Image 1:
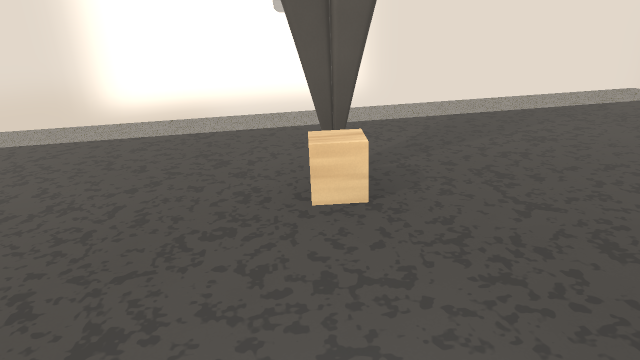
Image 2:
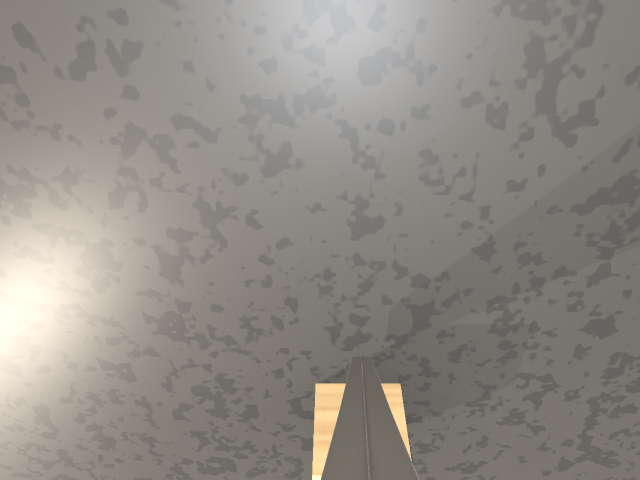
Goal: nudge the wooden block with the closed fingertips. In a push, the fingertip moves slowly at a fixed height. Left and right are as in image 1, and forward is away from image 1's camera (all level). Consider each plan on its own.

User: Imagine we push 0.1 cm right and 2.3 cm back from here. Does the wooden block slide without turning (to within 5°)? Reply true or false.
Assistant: true

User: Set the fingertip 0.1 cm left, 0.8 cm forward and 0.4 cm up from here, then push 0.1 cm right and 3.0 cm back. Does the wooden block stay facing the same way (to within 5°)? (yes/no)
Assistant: yes

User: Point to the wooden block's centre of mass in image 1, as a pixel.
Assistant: (337, 165)

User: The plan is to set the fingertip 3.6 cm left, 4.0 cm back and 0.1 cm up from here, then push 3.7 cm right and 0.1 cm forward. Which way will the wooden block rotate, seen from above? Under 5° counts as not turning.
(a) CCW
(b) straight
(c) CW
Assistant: a

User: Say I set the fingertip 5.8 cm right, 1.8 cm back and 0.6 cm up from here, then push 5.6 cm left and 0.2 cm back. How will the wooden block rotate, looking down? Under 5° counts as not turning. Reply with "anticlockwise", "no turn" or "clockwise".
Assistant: anticlockwise

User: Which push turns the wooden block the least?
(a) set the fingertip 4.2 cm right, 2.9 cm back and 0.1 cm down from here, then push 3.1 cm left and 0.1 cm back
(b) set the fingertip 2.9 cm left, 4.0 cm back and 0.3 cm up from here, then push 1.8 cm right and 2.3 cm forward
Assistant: (a)

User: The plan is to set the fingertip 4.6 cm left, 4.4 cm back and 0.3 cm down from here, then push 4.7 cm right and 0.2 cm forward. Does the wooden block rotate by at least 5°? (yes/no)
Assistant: yes

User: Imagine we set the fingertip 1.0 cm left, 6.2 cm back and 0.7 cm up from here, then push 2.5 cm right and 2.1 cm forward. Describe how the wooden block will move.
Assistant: It slides, and turns counterclockwise by about 25° (seen from above).

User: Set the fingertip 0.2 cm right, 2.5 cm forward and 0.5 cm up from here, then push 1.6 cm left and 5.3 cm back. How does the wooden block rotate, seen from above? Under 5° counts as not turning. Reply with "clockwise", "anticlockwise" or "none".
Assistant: anticlockwise

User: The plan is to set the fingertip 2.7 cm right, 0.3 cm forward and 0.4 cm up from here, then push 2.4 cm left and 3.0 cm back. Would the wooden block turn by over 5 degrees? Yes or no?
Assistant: Yes
